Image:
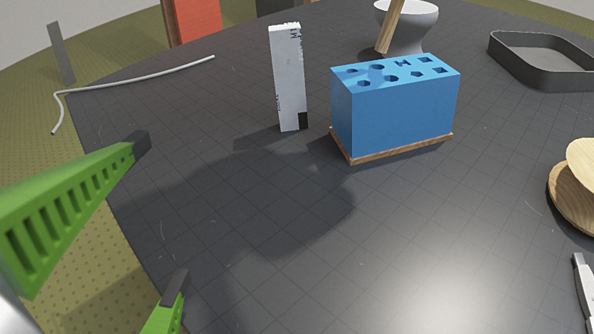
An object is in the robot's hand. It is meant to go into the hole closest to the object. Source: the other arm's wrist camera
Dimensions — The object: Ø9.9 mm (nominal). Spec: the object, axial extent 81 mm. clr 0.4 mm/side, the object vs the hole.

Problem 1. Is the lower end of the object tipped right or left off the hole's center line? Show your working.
Lower end at [380, 50]
30 mm back along its center line: [392, 15]
If it were straight, that would be at [381, 14]
The difference has a component of 11.3 px right
At about 1.33 px/mm, that's 11.3 / 1.33 = 8.5 mm
Its top leans asin(8.5 / 30) = 16° that way, so its lower end points left
Answer: left

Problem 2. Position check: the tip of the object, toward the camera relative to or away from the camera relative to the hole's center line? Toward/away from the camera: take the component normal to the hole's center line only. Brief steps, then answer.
Lower end at [380, 50], hole at [378, 66]
Gap along the axis ≈ 12.0 mm
Pushed straight in, it lands at [379, 64]
Its miss has a component of 2.1 px away from the camera
Scale that way ≈ 0.51 px/mm
Offset = 2.1 / 0.51 = 4.1 mm
Answer: away
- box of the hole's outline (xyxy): [371, 64, 384, 69]
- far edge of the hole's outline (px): [378, 64]
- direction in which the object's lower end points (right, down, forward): [-0.27, 0.82, 0.50]
